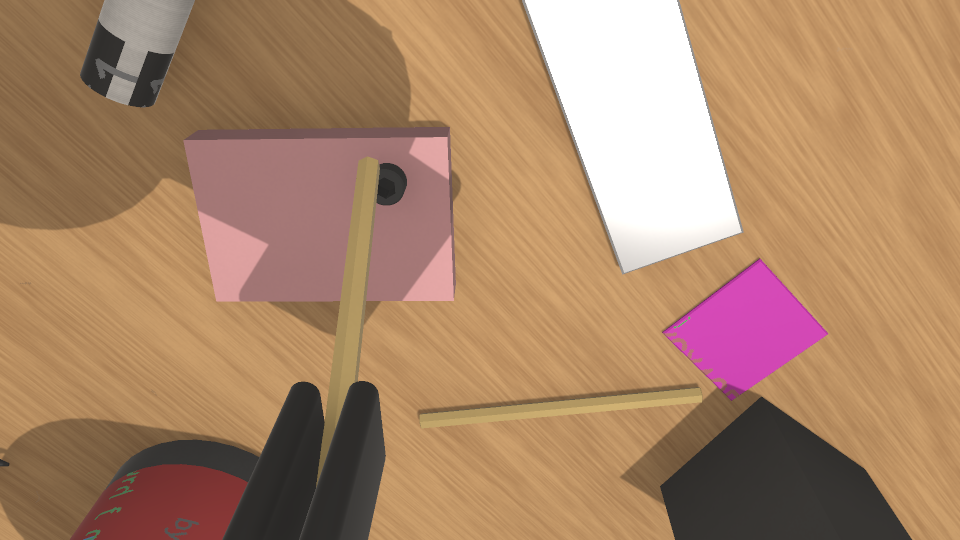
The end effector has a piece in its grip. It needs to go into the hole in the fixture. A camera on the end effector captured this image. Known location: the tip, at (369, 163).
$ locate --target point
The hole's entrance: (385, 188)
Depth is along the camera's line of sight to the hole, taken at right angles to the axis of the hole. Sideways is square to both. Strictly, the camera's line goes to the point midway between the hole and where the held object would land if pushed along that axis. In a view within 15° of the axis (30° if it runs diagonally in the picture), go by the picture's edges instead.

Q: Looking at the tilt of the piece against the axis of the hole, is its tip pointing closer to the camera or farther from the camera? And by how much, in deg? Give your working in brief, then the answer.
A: If it were straight, the piece would be seen about 20° from end-on
It's seen about 45° from end-on
Its tail end leans 45 - 20 = 25° farther from the camera, so its tip points closer to the camera
Final answer: 25 degrees closer
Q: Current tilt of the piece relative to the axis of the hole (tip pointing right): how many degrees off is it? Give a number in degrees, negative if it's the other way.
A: -14
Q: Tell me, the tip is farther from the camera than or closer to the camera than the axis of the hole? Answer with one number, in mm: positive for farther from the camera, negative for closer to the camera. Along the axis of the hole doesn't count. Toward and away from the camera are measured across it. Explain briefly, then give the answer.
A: Tip at (369, 163), hole at (385, 188)
Gap along the axis ≈ 14.5 mm
Pushed straight in, it lands at (380, 143)
Its miss has a component of 37.6 px closer to the camera
Scale that way ≈ 4.23 px/mm
Offset = 37.6 / 4.23 = 8.9 mm
Final answer: -8.9
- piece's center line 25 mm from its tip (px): (357, 262)
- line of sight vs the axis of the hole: 21 degrees
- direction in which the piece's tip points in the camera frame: [-0.01, -0.80, 0.60]
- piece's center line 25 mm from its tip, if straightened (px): (344, 208)
